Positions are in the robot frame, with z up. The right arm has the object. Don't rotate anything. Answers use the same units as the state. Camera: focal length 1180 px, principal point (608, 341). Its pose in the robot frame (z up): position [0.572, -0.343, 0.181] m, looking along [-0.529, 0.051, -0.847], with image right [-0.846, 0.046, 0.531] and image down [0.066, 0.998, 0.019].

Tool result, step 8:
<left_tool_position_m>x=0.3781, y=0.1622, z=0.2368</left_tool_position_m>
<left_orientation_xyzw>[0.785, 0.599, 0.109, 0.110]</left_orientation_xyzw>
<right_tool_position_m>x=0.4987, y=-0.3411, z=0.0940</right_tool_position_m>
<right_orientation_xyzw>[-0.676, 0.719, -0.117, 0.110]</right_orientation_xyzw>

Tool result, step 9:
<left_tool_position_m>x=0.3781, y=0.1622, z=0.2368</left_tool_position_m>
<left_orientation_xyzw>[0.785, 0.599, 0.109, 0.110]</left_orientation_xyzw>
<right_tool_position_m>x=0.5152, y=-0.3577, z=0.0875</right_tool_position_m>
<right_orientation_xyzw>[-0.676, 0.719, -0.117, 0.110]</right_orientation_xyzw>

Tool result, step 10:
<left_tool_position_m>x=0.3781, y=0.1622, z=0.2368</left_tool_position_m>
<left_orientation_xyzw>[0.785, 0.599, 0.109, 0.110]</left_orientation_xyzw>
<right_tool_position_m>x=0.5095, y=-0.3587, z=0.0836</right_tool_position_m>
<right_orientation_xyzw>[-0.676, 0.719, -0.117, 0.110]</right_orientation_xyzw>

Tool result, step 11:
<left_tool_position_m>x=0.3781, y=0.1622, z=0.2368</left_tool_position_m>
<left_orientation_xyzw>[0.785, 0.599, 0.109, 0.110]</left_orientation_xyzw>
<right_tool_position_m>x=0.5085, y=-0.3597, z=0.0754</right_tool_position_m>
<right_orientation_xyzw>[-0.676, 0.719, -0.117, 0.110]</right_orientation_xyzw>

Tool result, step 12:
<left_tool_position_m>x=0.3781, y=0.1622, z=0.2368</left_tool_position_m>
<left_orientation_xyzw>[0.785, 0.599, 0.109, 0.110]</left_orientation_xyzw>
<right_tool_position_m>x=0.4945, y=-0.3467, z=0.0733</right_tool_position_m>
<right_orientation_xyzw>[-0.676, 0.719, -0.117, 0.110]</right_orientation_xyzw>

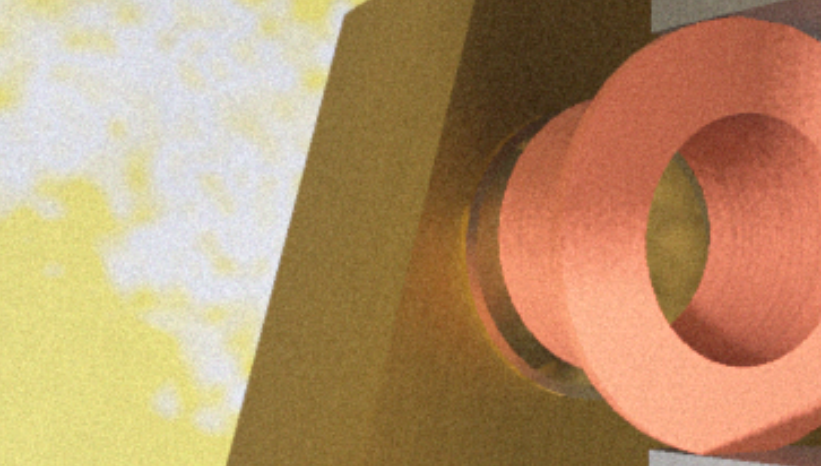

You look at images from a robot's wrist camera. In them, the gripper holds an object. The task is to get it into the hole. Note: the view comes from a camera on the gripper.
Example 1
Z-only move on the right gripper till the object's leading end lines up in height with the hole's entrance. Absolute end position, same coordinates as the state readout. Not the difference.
x=0.4945, y=-0.3467, z=0.0688

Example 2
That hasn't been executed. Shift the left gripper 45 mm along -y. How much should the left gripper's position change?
x=0.0000, y=-0.0450, z=0.0000
